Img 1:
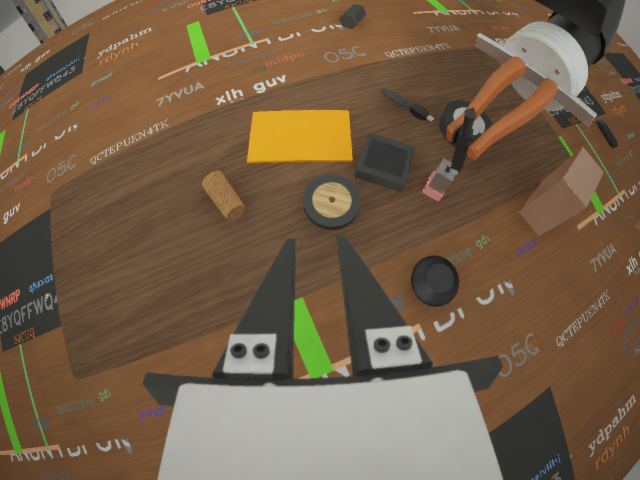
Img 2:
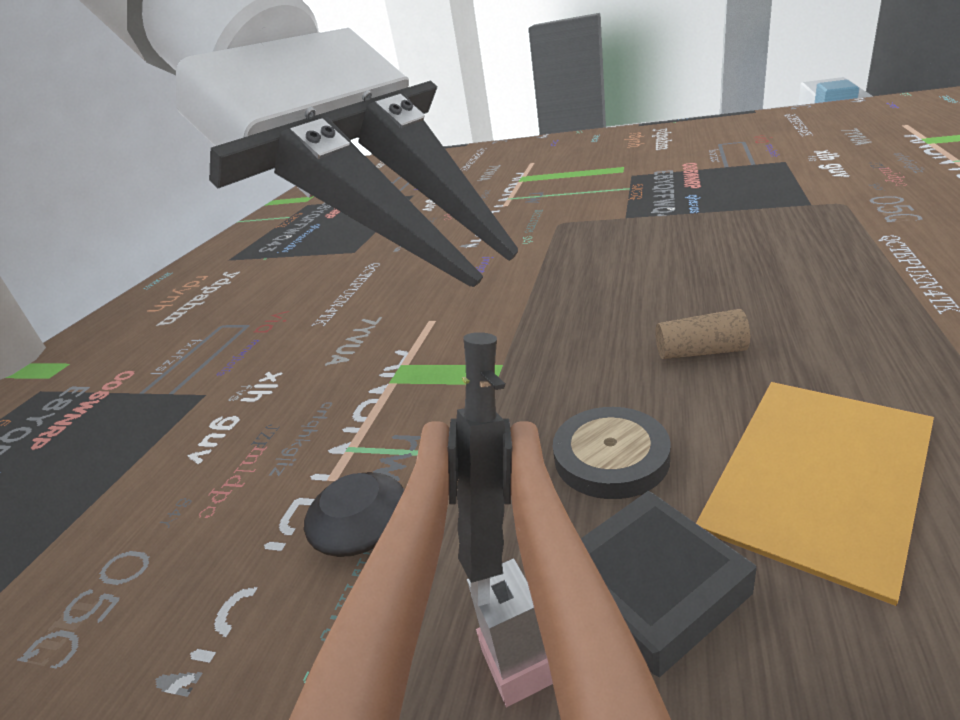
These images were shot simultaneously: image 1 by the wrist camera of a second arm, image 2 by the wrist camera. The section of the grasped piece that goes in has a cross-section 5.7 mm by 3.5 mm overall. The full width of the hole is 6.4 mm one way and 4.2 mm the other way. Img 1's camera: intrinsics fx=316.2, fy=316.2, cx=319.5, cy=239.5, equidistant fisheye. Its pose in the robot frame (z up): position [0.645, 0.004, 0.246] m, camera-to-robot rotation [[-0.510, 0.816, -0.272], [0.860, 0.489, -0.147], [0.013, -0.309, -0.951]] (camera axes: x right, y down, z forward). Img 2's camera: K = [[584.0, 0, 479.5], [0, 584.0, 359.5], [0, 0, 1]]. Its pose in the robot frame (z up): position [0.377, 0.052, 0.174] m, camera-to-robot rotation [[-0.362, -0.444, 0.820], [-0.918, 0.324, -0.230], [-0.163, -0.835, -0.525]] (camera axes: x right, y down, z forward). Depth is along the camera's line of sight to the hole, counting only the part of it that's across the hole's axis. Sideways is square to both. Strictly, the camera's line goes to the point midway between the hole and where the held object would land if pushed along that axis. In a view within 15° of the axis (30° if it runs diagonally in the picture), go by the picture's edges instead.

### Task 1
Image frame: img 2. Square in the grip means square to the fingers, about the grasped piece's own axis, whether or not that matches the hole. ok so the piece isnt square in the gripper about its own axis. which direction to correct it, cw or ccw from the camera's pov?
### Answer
cw

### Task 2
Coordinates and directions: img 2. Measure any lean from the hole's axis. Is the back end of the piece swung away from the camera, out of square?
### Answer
Yes

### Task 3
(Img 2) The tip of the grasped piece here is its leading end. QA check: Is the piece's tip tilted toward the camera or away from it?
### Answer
The tip is tilted 9° toward the camera.

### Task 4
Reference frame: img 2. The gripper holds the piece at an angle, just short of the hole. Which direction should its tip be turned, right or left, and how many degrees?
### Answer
Right, 11 degrees

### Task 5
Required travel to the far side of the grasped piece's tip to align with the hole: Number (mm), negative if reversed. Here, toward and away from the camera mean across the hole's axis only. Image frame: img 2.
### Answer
1

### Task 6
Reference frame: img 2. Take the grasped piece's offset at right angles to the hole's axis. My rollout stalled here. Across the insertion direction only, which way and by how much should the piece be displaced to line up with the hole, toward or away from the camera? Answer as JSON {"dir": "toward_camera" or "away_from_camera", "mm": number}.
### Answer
{"dir": "away_from_camera", "mm": 1}

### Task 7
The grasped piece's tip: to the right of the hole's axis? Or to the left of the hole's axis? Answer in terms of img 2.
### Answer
left

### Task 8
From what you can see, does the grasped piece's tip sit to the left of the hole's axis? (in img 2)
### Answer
yes

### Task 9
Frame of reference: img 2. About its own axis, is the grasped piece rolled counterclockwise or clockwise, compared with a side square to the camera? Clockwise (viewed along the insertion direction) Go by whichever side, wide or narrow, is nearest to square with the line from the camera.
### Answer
counterclockwise
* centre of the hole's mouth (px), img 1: [448, 169]
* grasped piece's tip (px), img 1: [455, 172]
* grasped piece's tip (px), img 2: [480, 597]
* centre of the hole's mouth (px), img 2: [502, 591]
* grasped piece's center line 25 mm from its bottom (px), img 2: [480, 520]
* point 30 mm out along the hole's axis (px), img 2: [484, 515]
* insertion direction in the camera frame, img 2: [0.16, 0.84, 0.52]
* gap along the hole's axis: 2 mm
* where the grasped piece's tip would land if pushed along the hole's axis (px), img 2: [481, 601]
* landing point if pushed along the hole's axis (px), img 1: [454, 173]

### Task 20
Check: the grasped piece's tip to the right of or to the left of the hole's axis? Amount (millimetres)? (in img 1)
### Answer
right, 6 mm
